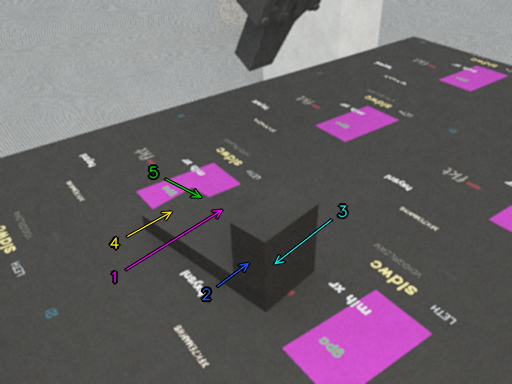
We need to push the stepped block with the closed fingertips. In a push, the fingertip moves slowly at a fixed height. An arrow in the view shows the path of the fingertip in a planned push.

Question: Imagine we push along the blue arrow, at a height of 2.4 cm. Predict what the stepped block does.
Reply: It slides, and turns counterclockwise by about 15° (seen from above).

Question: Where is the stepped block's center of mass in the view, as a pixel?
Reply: (243, 241)
